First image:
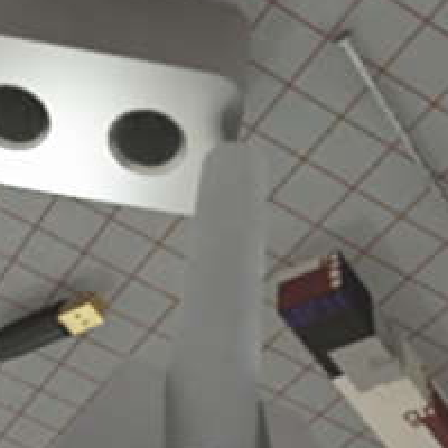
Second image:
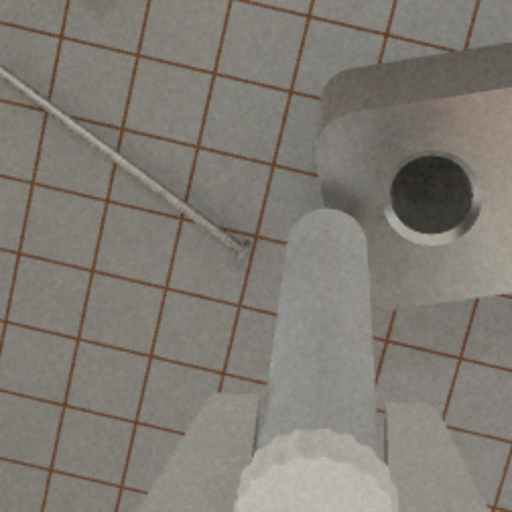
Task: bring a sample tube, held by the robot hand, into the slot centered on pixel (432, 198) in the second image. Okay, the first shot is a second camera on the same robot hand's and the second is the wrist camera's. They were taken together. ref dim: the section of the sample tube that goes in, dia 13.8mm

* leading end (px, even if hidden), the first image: (234, 167)
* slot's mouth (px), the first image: (146, 143)
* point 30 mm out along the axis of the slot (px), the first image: (121, 235)
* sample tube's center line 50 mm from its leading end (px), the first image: (214, 359)
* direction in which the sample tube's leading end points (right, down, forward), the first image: [0.10, -0.52, 0.85]
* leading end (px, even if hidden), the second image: (327, 244)
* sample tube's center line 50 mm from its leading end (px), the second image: (321, 396)
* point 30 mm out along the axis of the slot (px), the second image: (448, 266)
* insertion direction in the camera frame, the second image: [0.04, -0.18, 0.98]
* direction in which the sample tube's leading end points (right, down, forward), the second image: [0.04, -0.18, 0.98]
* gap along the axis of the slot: 6.8 mm
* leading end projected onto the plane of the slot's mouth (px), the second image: (327, 229)
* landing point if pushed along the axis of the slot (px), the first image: (236, 148)
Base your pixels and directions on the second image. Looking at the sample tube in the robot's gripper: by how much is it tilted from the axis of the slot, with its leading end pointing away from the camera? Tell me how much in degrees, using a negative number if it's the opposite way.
0
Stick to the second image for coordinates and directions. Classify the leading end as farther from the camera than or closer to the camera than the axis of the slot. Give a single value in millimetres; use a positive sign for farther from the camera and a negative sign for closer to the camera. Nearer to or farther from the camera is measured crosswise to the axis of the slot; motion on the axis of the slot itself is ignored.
4.4
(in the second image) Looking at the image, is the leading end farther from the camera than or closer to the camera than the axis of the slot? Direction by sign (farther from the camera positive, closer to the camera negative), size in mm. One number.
4.4
